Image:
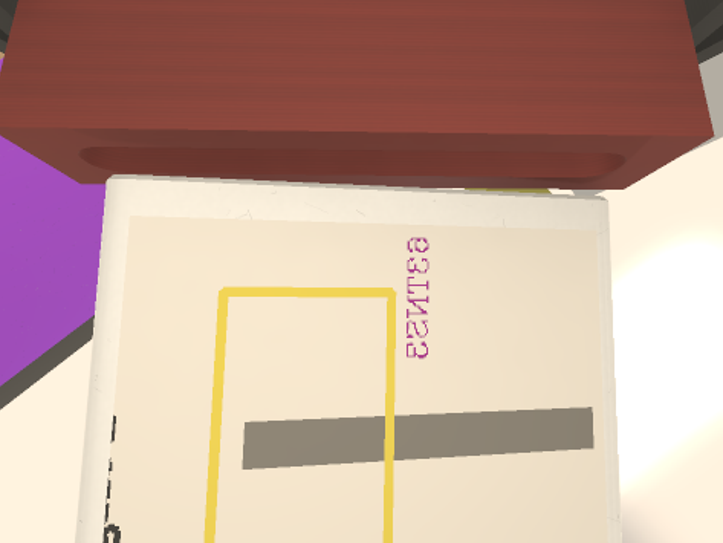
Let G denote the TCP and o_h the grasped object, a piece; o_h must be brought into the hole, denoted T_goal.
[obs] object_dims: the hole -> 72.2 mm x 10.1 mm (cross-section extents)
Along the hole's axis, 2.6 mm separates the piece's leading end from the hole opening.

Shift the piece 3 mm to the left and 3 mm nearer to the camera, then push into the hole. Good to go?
Not yet. Tilt the piece's rear end 11° nearer to the camera, pivoting on its tip. Twist it 10° anticlockwise, as seen from its rear end. Then make that move, and guide it straight in.

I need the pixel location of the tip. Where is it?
(378, 188)

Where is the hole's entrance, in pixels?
(355, 163)

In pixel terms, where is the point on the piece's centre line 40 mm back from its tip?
(372, 498)

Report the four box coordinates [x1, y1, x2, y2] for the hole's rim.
[78, 147, 624, 177]

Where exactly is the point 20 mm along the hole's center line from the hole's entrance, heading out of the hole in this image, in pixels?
(353, 317)

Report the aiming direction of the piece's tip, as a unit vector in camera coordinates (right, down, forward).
[0.02, -0.99, 0.13]

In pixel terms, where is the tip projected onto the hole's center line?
(354, 181)

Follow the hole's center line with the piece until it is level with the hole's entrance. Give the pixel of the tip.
(378, 170)

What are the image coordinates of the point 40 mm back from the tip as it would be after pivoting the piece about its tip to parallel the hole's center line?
(380, 523)
